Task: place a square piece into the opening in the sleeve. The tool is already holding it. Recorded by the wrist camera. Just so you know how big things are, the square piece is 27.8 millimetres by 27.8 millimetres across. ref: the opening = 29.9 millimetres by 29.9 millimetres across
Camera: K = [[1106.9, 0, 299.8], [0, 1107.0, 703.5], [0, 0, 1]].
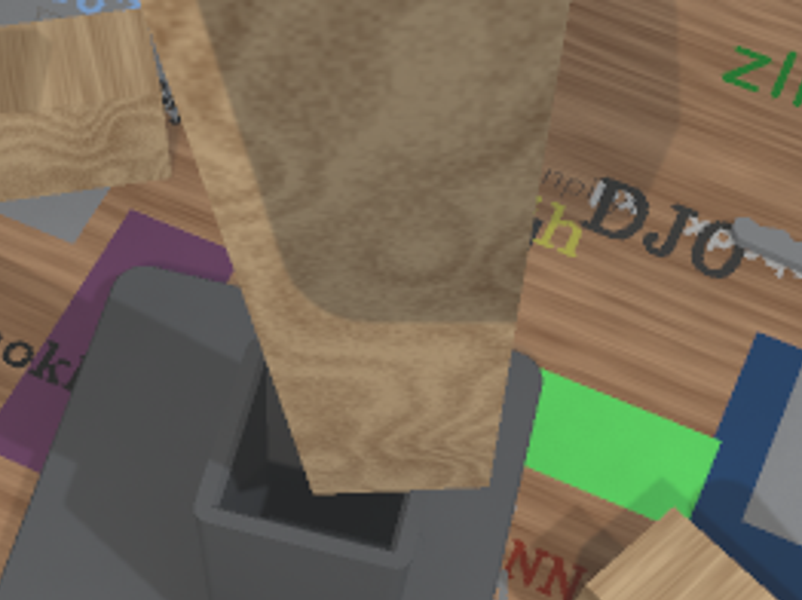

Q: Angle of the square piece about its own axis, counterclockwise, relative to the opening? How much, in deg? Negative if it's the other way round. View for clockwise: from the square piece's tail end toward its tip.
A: 14.7
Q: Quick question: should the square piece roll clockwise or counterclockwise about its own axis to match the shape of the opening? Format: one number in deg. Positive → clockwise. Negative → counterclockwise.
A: 14.7
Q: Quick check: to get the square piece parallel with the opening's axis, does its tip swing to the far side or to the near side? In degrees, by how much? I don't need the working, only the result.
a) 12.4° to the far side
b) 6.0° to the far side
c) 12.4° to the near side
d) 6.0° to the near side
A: c
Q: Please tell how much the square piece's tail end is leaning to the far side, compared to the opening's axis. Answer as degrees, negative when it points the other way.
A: -12.4
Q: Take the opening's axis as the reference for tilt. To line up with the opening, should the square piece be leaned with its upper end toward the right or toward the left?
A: Its upper end should be leaned toward the right.
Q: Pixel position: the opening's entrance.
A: [326, 449]
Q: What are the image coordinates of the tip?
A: [398, 406]
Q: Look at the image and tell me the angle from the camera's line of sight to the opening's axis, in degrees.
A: 31.0
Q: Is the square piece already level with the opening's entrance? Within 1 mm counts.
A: No
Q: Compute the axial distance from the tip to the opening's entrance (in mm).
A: 13.1
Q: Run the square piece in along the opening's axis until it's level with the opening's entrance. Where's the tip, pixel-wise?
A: [391, 449]
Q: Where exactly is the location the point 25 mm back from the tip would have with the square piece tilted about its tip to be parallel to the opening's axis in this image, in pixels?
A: [417, 305]
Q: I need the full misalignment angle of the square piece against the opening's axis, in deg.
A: 13.8
